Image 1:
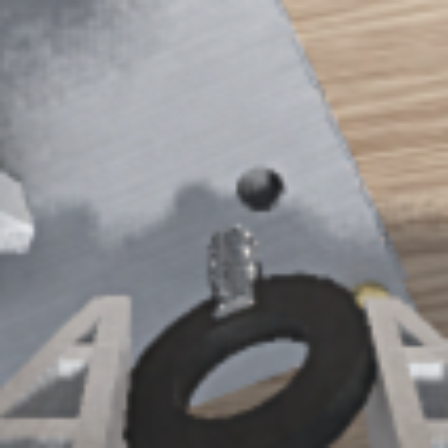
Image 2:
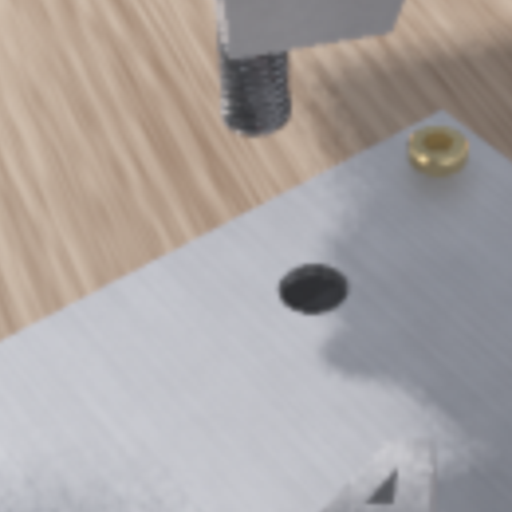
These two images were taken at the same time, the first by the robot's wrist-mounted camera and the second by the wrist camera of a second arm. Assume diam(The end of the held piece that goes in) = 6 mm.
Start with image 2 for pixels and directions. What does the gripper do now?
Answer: Move the held piece 4.8 mm to the right and 5.5 mm away from the viewer. Then push it straight in.
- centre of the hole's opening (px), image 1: (260, 189)
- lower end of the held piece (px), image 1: (233, 248)
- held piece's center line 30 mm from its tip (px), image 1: (251, 420)
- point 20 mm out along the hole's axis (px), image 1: (268, 269)
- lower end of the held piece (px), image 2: (256, 116)
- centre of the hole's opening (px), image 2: (313, 288)
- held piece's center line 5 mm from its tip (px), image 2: (254, 67)
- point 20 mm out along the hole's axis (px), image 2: (311, 121)
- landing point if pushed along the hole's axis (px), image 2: (262, 334)
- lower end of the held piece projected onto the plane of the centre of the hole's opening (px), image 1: (228, 150)

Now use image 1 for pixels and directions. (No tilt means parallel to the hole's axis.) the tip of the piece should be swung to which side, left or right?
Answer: right

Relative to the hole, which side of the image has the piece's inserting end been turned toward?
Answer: Left
